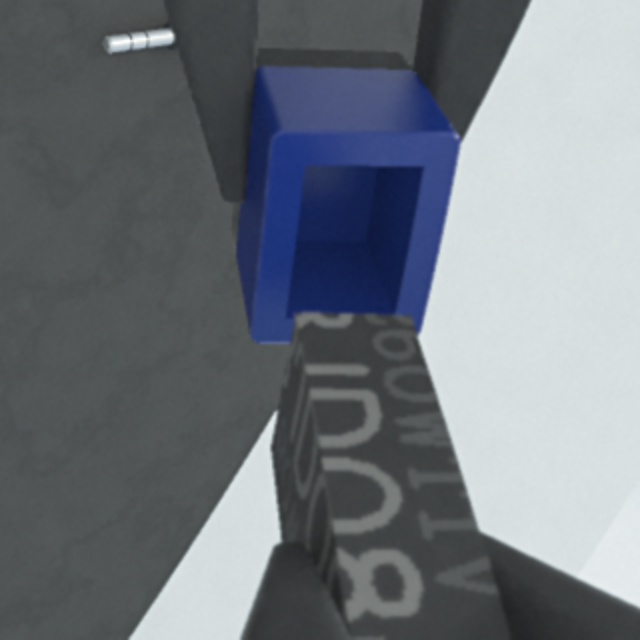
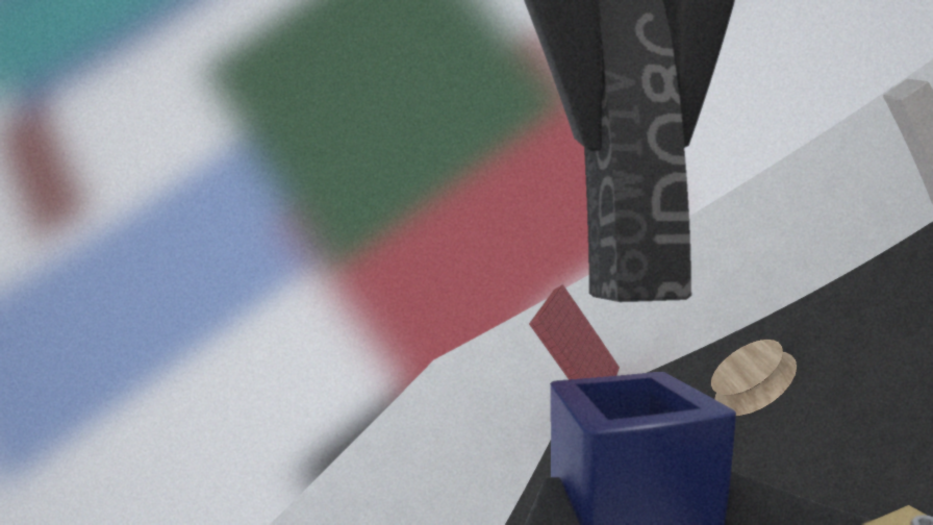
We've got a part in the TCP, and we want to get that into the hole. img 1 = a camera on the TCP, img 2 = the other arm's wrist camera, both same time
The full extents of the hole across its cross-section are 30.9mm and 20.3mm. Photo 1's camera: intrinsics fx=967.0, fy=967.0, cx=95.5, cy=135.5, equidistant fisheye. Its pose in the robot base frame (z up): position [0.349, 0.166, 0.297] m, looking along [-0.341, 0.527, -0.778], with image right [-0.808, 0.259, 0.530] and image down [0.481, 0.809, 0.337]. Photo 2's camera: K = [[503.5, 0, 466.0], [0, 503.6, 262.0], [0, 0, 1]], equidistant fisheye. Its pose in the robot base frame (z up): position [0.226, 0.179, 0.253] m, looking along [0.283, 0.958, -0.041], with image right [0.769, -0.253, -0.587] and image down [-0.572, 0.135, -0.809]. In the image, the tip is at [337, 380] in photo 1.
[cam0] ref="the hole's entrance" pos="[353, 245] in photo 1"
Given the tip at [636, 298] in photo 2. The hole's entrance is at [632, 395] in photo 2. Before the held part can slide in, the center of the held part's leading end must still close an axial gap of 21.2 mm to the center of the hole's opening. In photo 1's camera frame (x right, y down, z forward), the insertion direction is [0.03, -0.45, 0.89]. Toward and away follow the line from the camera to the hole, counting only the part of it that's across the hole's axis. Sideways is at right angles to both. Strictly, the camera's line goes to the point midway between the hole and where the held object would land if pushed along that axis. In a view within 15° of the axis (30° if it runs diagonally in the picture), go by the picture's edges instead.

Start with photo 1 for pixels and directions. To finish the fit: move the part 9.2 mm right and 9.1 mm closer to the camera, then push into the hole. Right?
Yes. It's already straight, so go ahead.
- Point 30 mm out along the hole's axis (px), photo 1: [393, 357]
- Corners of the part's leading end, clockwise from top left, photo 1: [300, 313], [402, 316], [369, 439], [275, 439]
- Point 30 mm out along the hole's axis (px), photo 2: [630, 263]
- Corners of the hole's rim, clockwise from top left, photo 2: [575, 384], [650, 377], [701, 408], [608, 420]
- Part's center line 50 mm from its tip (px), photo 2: [626, 102]
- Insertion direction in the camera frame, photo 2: [0.04, 1.00, -0.01]
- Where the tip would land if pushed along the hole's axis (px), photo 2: [636, 382]
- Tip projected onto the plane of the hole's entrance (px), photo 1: [315, 302]
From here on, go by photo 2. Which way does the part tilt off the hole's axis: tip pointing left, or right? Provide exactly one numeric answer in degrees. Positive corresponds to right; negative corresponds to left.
-1
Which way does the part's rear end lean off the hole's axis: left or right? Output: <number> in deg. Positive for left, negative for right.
-1
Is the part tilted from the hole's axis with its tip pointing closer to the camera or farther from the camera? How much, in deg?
Closer, 1 degree
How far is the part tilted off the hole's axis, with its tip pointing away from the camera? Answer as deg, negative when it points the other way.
-1
